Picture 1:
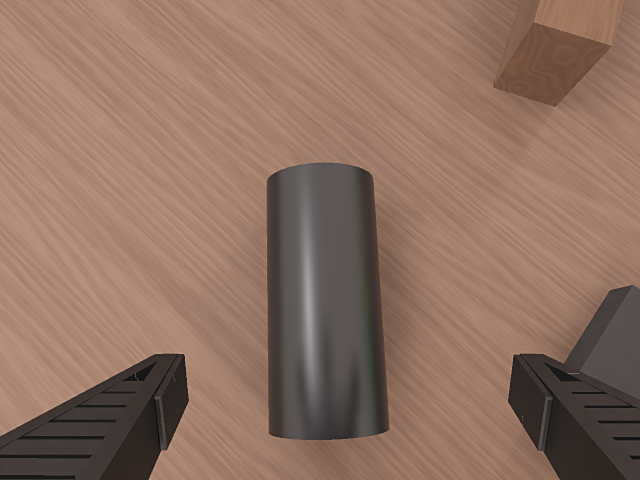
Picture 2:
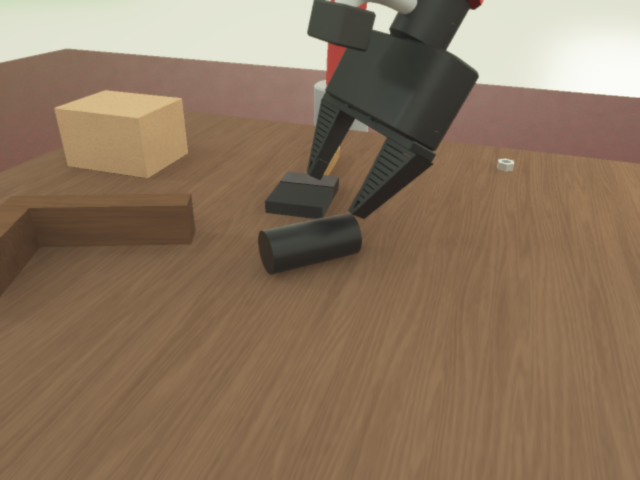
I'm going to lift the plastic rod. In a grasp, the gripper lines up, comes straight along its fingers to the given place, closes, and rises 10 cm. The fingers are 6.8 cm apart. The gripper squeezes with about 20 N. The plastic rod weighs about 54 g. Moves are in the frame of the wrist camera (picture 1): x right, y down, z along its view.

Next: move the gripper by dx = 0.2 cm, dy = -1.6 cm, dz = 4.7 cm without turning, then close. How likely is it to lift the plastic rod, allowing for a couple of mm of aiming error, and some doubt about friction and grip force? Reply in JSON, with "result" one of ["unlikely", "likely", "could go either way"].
{"result": "likely"}
